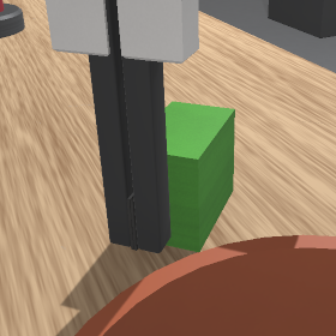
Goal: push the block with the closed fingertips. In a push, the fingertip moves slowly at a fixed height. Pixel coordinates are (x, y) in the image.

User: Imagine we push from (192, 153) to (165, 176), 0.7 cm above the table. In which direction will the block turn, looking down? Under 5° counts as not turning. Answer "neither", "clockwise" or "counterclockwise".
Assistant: counterclockwise
